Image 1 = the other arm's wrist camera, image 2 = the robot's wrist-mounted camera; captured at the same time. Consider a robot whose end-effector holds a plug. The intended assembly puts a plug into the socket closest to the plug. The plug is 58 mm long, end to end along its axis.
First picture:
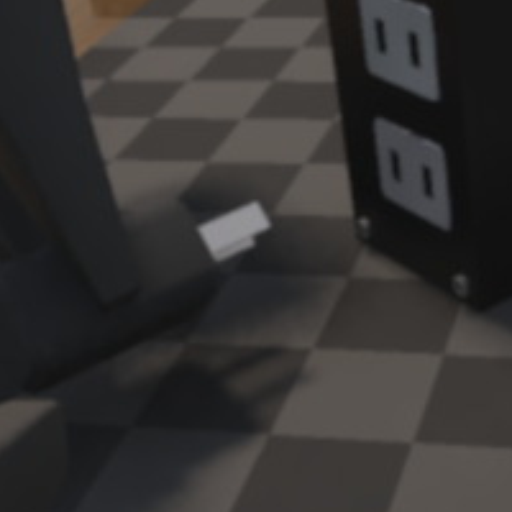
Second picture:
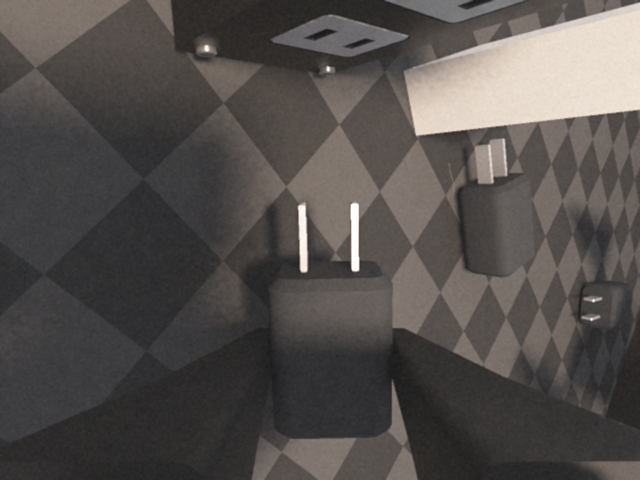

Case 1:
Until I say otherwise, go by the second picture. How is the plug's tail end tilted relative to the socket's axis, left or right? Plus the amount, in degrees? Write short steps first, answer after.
Tip at [328, 202]
50 mm back along its center line: [331, 389]
If it were straight, that would be at [335, 391]
The difference has a component of 3.4 px left
At about 3.75 px/mm, that's 3.4 / 3.75 = 0.9 mm
Its tail end leans asin(0.9 / 50) = 1° that way, so its tip points right
Final answer: left, 1°
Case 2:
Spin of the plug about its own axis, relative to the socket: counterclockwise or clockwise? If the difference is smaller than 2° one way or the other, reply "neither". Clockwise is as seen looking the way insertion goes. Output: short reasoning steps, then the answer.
Across its tip, its midline runs from [299, 203] to [356, 201]
Matched to the socket, that would run from [305, 204] to [348, 200]
So it's rolled about 41° counterclockwise
Final answer: counterclockwise
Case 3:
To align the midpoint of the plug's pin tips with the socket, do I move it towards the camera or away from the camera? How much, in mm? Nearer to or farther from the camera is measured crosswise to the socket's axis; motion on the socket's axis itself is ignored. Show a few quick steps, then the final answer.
The second picture: tip at [328, 202], socket at [340, 39]
The first picture: tip at [255, 223], socket at [411, 173]
Let g be the gap along the axis, d the offset away from the second picture's camera, and s the offset to the right in the second picture
s ≈ -4.3 mm
In the second picture it looks 36.2 mm out along the axis: 0.96 g + 0.27 d + 0.01 s = 36.2
In the first picture it looks -3.4 mm across the axis (down is positive): 0.98 d - 0.2 s = -3.4
Solving: g = 39.0 mm, d = -4.3 mm
Final answer: away, 4.3 mm
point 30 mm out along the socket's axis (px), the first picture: [304, 219]
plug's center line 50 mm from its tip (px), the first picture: [43, 320]
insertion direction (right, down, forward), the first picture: [0.76, -0.34, 0.56]
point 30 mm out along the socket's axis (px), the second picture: [344, 165]
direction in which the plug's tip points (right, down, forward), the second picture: [-0.02, -0.98, -0.19]
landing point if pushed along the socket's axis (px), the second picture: [321, 34]
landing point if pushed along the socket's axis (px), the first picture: [395, 165]
